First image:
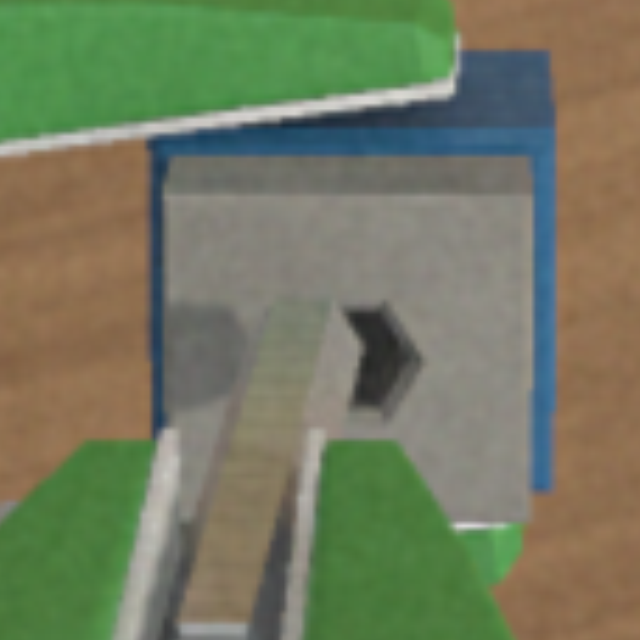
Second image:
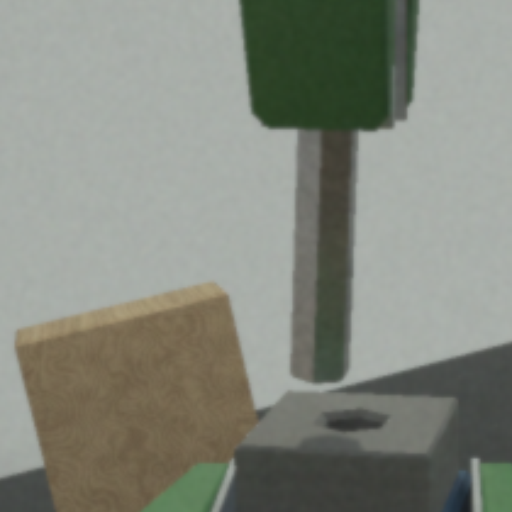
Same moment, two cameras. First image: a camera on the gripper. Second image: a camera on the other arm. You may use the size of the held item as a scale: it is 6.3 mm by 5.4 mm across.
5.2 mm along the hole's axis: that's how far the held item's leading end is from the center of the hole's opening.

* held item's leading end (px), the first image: (305, 342)
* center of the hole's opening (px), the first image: (347, 363)
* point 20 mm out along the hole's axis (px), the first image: (336, 488)
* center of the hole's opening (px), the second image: (352, 420)
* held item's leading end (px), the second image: (319, 375)
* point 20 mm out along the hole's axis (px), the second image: (351, 228)
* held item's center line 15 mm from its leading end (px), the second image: (324, 232)
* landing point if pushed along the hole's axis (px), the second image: (320, 424)
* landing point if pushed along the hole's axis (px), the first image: (309, 313)
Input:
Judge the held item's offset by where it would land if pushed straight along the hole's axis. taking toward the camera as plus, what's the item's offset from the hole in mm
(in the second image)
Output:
+1 mm
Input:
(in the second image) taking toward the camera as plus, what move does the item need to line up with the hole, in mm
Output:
-1 mm
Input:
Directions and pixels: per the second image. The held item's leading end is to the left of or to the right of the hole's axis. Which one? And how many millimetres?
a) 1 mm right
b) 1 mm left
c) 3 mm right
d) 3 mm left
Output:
d
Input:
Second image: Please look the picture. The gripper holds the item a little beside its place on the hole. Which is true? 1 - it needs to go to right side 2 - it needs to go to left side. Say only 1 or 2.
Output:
1
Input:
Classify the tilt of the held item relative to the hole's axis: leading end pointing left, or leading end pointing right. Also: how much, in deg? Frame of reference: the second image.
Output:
left, 2°
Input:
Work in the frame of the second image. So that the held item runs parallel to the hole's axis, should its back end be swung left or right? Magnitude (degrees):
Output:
left, 2°
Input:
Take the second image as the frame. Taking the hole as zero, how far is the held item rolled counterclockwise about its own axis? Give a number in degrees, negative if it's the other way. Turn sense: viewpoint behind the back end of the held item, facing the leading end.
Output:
0
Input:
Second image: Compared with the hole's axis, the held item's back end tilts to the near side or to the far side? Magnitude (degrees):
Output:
near side, 4°
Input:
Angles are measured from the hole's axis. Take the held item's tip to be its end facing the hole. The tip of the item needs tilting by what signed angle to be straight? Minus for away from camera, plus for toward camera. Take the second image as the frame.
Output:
+4°
